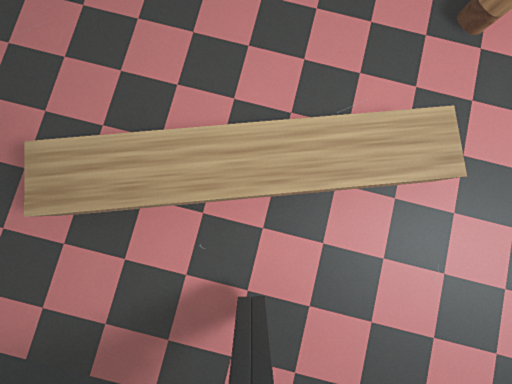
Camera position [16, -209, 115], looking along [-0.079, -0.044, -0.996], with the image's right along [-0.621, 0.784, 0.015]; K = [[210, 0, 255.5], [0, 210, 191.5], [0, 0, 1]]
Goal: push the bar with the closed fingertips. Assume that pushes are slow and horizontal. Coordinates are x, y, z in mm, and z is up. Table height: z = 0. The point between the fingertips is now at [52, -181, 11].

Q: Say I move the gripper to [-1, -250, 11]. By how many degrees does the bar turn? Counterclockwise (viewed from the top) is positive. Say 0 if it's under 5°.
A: -21
